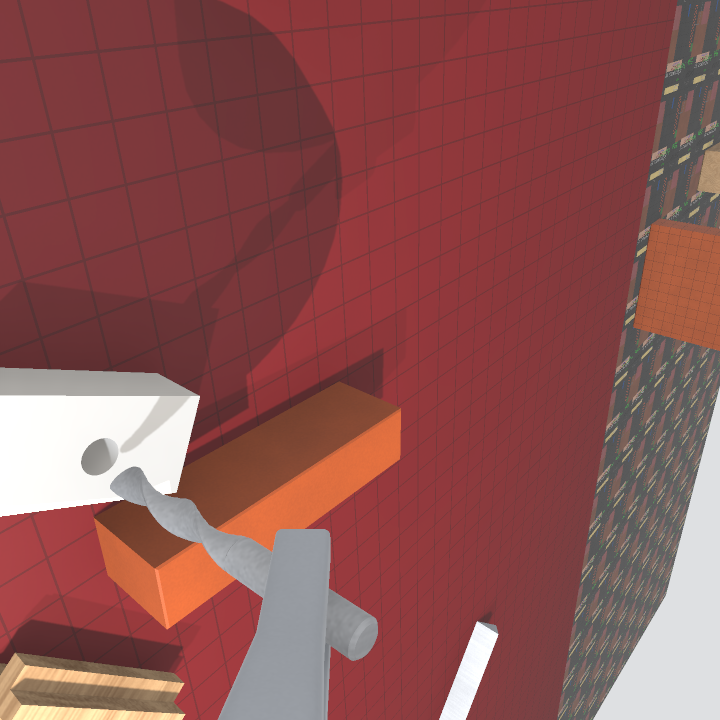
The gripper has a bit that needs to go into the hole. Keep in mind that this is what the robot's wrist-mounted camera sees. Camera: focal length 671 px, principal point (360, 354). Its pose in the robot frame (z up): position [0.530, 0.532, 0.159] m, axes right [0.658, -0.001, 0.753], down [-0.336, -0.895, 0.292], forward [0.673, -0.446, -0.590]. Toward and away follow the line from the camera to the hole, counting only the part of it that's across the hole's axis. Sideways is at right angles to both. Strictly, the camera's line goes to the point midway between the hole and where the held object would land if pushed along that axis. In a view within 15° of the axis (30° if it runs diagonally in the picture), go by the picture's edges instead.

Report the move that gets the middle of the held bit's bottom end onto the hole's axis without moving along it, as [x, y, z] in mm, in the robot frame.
[-1.8, 4.3, 0.0]
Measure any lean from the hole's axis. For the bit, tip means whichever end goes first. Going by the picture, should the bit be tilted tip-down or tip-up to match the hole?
tip-up
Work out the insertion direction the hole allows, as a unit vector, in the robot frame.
[0.00, 0.00, -1.00]
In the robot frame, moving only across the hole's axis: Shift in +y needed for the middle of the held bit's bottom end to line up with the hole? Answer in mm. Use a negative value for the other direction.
4
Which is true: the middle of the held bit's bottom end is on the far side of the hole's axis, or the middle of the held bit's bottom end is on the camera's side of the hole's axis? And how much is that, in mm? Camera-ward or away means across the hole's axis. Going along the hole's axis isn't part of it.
far side, 5 mm
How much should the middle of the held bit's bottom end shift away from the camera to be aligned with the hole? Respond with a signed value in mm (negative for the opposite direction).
-5
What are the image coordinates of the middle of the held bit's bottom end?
(123, 477)
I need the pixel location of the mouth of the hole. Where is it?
(100, 456)
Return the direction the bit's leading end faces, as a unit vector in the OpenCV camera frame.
[-0.76, -0.26, 0.59]
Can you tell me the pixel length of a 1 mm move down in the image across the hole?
4.3
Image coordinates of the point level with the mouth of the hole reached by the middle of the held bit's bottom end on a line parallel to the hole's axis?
(109, 467)
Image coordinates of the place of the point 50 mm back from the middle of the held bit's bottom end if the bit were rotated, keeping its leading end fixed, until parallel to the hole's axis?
(259, 577)
